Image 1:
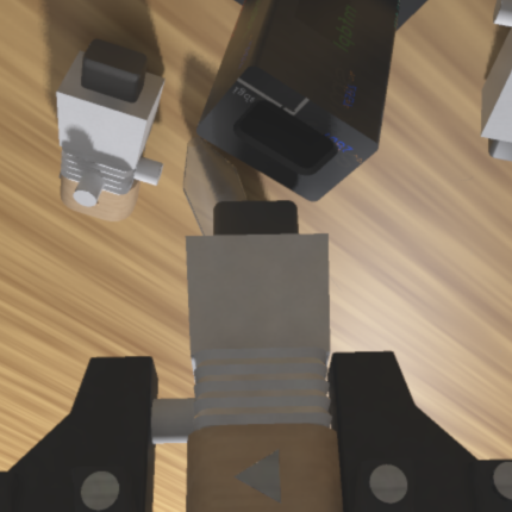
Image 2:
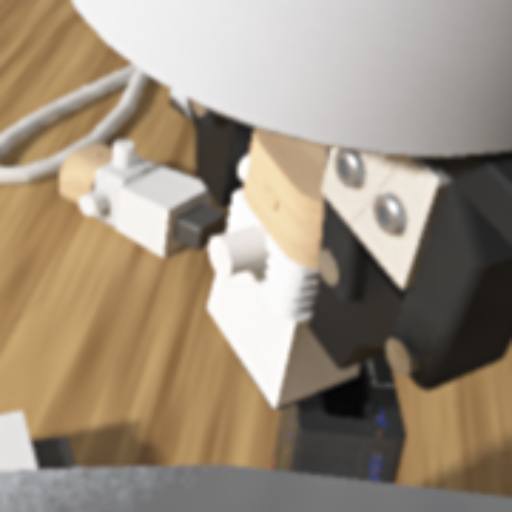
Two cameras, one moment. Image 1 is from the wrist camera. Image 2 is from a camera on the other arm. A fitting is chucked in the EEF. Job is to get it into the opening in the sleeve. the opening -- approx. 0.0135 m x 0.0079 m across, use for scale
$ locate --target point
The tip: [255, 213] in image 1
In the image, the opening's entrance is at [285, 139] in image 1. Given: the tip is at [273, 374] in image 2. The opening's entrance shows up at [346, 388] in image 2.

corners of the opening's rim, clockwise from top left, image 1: [261, 100], [337, 147], [307, 174], [234, 130]
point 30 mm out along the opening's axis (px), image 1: [242, 302]
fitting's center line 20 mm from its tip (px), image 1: [258, 328]
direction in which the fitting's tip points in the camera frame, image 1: [-0.02, -0.85, 0.53]
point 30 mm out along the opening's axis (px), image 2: [377, 233]
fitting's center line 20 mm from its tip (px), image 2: [292, 292]
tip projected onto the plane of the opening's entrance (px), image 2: [269, 395]
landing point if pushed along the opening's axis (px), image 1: [260, 193]
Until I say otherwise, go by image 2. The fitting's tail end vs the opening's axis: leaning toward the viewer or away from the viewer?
toward
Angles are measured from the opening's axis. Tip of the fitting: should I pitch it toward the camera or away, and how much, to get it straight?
Toward, 15°
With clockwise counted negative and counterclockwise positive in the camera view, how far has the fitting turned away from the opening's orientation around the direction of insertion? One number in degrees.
+31°
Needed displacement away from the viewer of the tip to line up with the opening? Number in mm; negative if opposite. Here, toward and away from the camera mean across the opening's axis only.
6.0
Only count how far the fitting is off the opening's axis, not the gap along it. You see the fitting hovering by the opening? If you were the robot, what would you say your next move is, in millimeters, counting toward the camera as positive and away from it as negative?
-6.0 mm
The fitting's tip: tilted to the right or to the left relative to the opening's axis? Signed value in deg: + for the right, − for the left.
-3
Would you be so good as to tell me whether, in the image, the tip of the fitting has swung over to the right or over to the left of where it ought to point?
It has swung 3° over to the left.
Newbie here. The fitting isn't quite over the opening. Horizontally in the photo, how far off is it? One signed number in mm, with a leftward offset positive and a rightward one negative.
+12.0 mm
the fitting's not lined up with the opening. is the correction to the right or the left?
to the right
